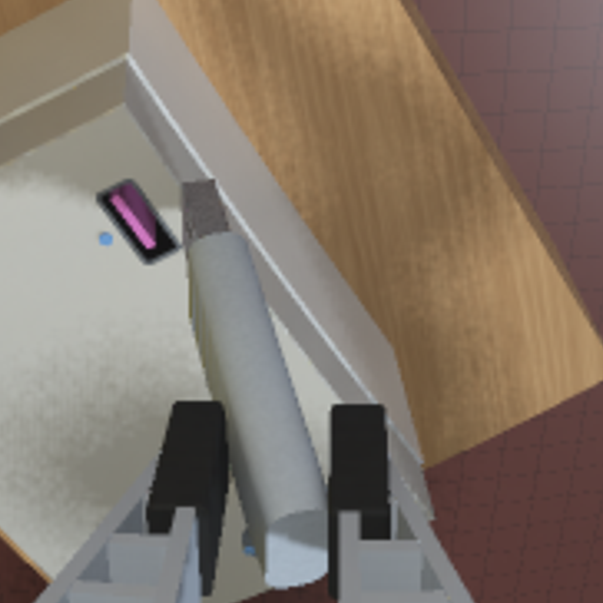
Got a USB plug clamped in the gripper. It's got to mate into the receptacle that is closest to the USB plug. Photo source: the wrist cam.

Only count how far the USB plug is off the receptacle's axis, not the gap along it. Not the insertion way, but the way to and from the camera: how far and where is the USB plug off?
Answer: 6.0 mm too close to the camera
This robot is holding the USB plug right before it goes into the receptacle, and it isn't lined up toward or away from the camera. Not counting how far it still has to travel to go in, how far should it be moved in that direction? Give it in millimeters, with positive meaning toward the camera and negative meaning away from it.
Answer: -6.0 mm
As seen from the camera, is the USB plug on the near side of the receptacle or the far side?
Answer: near
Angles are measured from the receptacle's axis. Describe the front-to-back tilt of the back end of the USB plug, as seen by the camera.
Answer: Leaning away from the camera
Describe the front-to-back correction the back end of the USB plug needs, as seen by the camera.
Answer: Leaning toward the camera
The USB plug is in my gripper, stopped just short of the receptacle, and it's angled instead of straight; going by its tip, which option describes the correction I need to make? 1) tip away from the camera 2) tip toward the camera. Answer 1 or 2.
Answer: 1
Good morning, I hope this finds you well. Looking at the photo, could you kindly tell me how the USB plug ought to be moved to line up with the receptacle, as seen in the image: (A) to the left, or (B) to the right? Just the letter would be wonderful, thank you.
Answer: A
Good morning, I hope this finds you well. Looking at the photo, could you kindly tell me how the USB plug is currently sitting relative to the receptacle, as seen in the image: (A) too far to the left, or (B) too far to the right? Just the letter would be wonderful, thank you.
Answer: B
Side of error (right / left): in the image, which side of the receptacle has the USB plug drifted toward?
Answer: Right
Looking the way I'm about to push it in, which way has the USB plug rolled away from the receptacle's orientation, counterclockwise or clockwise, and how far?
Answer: Clockwise, 29°.
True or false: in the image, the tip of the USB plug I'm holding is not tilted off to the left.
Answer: False
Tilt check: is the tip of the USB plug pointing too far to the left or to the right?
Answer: left
